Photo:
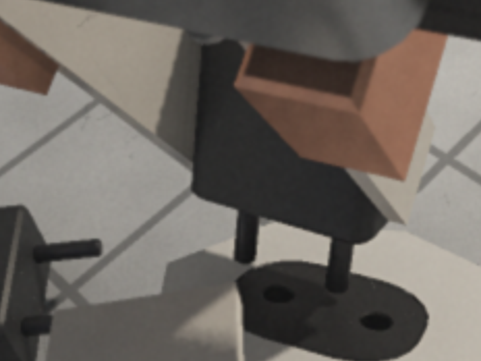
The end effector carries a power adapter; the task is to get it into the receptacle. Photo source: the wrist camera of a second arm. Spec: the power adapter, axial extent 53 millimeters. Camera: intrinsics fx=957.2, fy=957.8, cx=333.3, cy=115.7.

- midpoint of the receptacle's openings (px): (326, 307)
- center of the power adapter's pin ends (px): (289, 274)
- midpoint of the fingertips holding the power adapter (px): (310, 149)
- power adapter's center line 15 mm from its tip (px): (298, 202)
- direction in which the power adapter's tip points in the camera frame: [-0.12, 0.93, 0.34]
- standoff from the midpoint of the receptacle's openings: 2.4 mm
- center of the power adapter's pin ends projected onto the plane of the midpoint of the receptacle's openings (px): (288, 285)
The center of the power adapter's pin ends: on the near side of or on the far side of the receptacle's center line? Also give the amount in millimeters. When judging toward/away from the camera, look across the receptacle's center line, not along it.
6.2 mm to the far side
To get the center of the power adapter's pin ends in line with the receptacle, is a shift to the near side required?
yes
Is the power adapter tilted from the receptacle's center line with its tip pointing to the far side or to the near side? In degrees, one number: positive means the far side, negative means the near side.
0
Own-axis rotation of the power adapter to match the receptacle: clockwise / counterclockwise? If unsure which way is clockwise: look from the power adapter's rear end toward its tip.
counterclockwise
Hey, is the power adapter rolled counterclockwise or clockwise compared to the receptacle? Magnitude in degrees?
3° clockwise
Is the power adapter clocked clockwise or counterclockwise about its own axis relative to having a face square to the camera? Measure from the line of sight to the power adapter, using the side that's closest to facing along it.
clockwise
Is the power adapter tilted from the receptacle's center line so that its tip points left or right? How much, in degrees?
1° left
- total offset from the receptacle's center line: 9.7 mm
